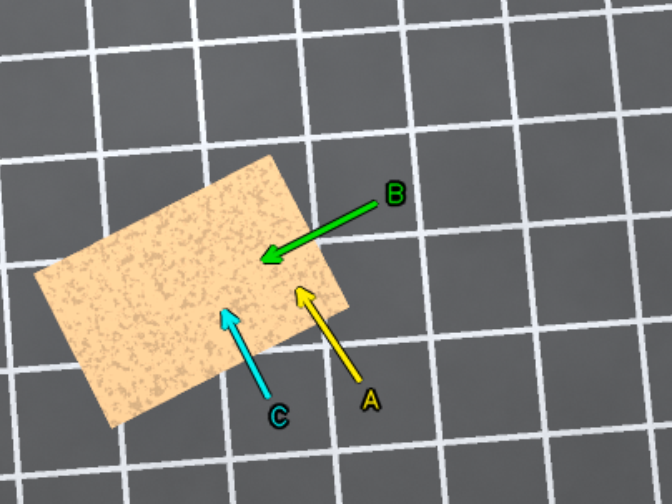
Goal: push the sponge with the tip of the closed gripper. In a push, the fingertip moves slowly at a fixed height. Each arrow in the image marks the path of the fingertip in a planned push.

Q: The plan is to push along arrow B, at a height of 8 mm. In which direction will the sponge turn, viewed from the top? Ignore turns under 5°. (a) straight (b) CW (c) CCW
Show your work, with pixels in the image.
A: The push goes from (374, 203) to (264, 259).
In the image, it goes mostly left.
The center of mass is at (190, 294).
The push's line passes through the center of mass.
Pushing left, through the center of mass, slides it with almost no turn.
Answer: a
